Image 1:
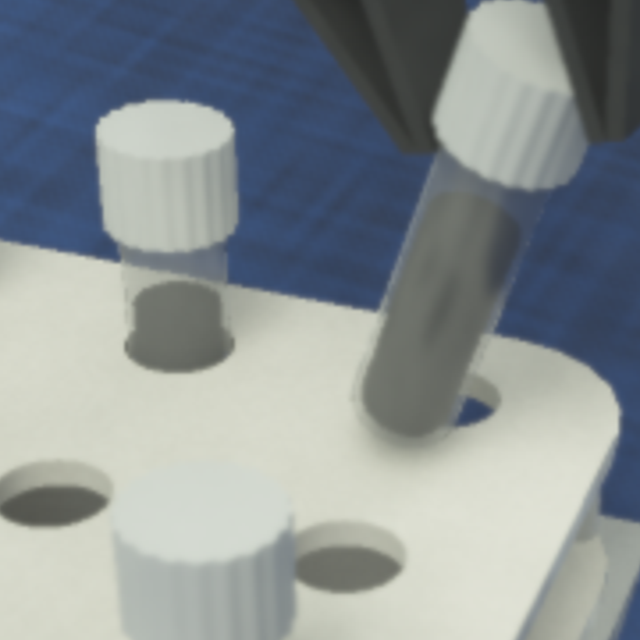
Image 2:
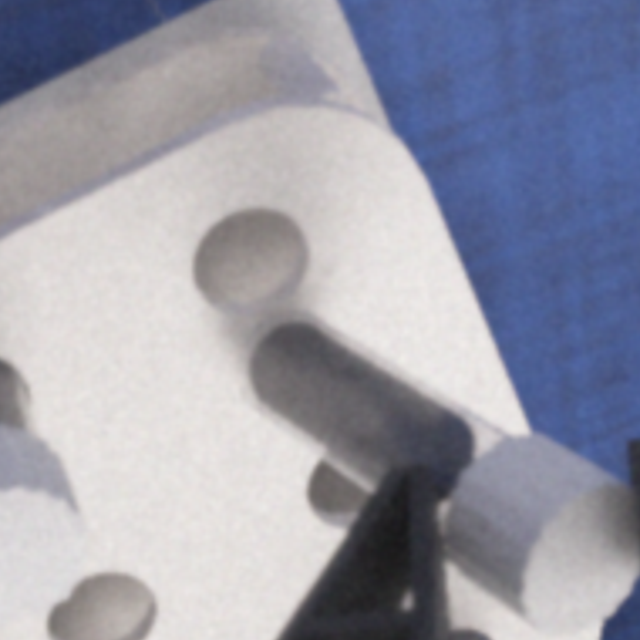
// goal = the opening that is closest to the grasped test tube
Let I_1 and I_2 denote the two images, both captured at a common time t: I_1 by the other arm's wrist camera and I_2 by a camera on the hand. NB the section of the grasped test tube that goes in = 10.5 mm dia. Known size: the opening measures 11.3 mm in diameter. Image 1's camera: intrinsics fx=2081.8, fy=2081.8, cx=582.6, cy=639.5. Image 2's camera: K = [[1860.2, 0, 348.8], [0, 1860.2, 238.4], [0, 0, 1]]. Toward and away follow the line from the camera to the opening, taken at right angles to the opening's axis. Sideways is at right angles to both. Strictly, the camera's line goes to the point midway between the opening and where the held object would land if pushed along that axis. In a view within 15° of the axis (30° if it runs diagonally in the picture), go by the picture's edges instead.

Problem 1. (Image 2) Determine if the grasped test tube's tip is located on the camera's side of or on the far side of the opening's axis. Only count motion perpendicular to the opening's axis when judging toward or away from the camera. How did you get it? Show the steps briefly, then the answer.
Image 2: tip at [279, 359], opening at [250, 262]
Image 1: tip at [400, 413], opening at [445, 397]
Let g be the gap along the axis, d the offset away from image 2's camera, and s the offset to the right in image 2
s ≈ -2.1 mm
In image 2 it looks 9.2 mm out along the axis: 0.51 g + 0.86 d + 0.01 s = 9.2
In image 1 it looks -1.7 mm out along the axis: 0.85 g - 0.51 d - 0.13 s = -1.7
Solving: g = 3.0 mm, d = 8.9 mm
Answer: far side
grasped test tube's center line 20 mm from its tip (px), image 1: [462, 254]
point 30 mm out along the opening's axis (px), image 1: [451, 119]
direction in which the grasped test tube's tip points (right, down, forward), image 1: [-0.34, 0.64, 0.69]
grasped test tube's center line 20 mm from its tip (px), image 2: [409, 444]
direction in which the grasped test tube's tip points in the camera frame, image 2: [-0.58, -0.32, 0.75]
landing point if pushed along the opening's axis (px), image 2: [270, 343]
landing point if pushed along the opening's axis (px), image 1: [399, 440]
